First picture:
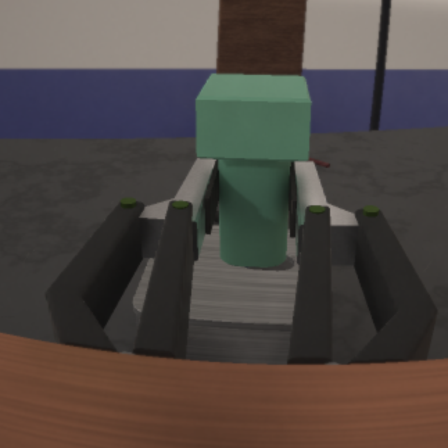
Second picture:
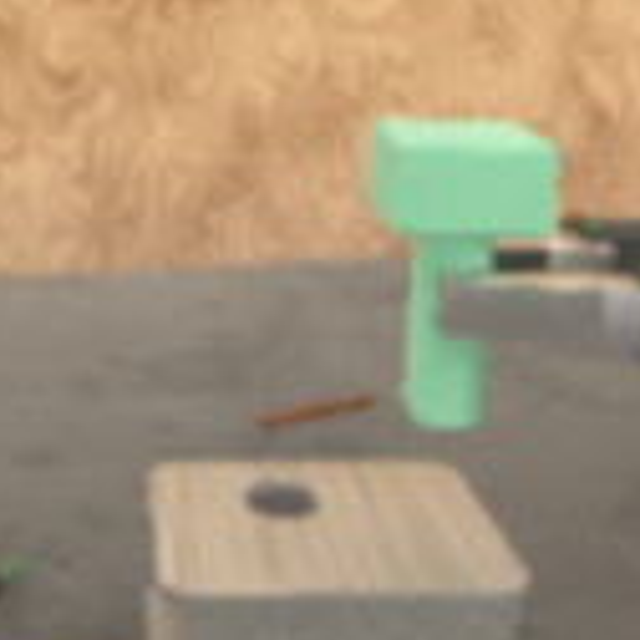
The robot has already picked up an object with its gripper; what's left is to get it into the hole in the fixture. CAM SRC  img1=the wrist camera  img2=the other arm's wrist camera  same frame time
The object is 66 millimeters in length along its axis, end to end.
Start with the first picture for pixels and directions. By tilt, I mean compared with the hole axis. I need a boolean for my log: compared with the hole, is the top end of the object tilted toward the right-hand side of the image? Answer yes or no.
no

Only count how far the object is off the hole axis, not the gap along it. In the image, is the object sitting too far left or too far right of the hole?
Left

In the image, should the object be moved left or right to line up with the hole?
Right

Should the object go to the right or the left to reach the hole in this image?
The right

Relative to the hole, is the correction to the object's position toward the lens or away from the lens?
Away from the lens
